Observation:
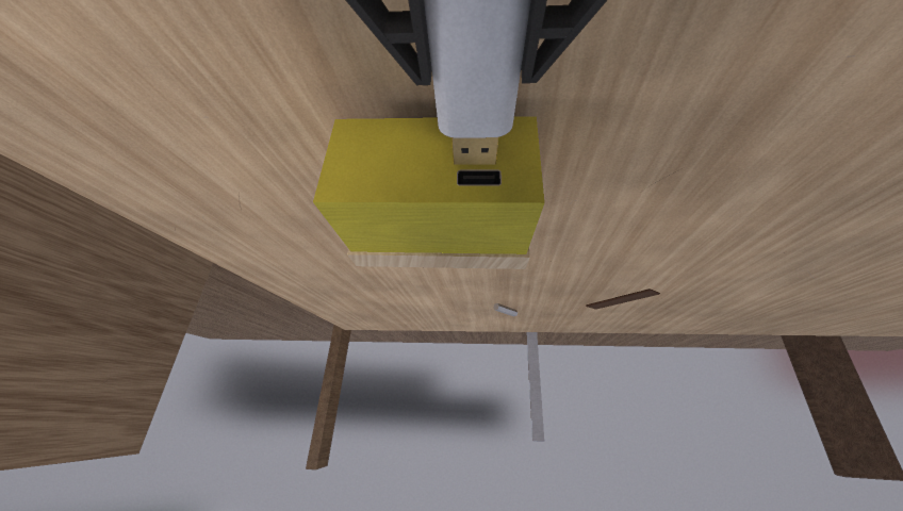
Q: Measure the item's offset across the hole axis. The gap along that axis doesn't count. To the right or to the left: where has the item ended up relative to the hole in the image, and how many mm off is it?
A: To the left, 1.4 mm

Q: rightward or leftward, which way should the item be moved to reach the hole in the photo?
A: rightward

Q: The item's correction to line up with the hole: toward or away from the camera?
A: Toward

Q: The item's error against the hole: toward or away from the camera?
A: Away

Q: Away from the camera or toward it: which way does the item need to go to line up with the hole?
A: toward
